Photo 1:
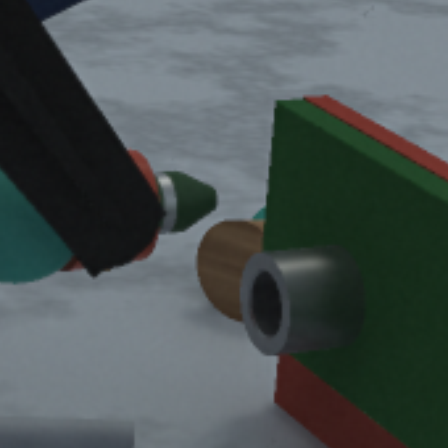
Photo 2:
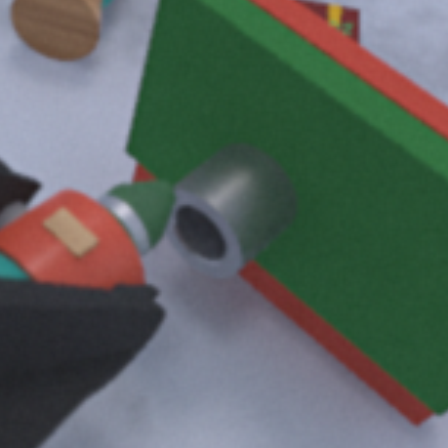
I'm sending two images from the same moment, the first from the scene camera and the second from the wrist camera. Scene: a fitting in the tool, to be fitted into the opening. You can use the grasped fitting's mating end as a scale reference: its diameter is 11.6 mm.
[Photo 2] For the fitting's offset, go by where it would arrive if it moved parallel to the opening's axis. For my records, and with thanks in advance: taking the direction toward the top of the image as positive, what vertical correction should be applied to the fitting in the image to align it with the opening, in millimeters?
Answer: -10 mm
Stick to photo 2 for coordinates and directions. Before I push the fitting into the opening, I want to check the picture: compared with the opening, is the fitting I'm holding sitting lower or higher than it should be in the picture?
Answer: higher
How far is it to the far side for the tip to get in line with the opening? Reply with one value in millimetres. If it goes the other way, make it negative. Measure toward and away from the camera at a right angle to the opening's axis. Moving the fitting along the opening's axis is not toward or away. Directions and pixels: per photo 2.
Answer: +20
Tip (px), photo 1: [211, 198]
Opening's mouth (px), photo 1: [264, 304]
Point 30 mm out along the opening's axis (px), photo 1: [125, 320]
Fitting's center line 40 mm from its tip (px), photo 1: [15, 215]
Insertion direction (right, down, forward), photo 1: [0.89, -0.11, 0.45]
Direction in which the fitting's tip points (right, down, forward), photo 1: [0.89, -0.11, 0.44]
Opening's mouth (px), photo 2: [198, 235]
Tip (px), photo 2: [165, 191]
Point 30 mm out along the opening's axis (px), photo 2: [86, 329]
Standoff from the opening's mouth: 12 mm
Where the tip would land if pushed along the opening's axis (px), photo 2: [213, 153]
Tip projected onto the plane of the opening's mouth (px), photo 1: [266, 193]
